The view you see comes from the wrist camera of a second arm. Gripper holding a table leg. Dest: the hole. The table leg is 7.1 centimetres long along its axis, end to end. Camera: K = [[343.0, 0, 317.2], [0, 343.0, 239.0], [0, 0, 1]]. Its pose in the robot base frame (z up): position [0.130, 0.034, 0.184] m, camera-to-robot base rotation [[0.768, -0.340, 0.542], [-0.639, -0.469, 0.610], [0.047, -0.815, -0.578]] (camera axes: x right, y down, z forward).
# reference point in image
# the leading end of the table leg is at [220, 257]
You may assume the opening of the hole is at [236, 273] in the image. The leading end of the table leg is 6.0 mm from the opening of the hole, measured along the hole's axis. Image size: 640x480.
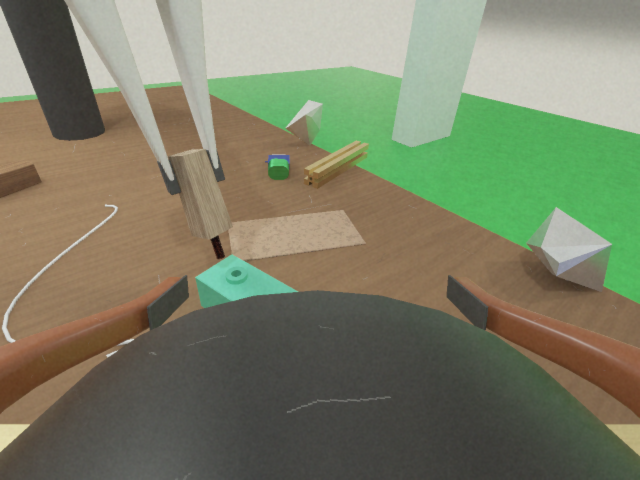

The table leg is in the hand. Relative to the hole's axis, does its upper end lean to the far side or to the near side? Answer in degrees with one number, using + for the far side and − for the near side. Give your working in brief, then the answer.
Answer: If it were straight, the table leg would be seen about 52° from end-on
It's seen about 67° from end-on
Its upper end leans 67 - 52 = 15° to the far side, so its tip points to the near side
Answer: 15
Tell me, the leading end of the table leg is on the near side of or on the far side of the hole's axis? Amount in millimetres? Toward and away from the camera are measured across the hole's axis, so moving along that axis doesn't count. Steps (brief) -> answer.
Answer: Tip at [220, 257], hole at [236, 273]
Gap along the axis ≈ 6.0 mm
Pushed straight in, it lands at [221, 264]
Its miss has a component of 11.1 px to the far side
Scale that way ≈ 0.94 px/mm
Offset = 11.1 / 0.94 = 11.8 mm
Answer: Far side, 11.8 mm
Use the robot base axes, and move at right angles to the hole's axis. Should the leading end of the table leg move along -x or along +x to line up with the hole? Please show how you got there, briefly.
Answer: Move right ≈ 8.5 mm, along [0.92, -0.39, 0.00]
Move to the far side ≈ -11.8 mm, along [0.39, 0.92, 0.00]
x: 8.5 × 0.92 + -11.8 × 0.39 = 3.2 mm
Answer: +x
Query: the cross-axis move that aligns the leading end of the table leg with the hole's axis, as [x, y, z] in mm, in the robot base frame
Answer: [3.2, -14.2, 0.0]
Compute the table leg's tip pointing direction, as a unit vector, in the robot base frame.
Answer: [0.05, -0.28, -0.96]
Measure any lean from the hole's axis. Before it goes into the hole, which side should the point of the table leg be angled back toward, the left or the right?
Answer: It should be angled back toward the left.
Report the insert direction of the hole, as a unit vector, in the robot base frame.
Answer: [0.00, 0.00, -1.00]
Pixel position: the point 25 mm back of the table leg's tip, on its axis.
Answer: [209, 223]
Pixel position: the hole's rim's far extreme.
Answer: [235, 270]
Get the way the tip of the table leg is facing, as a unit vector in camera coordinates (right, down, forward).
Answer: [0.17, 0.90, 0.41]
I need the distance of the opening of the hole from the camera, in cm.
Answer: 23.6 cm
